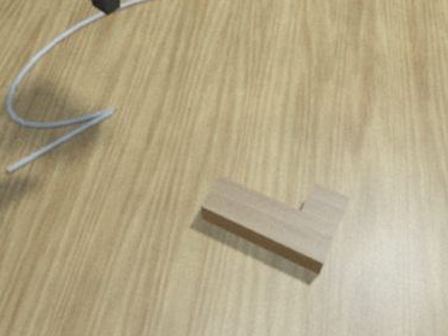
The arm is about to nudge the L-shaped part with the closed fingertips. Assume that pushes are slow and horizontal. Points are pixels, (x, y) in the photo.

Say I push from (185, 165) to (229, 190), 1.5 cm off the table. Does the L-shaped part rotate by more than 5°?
No
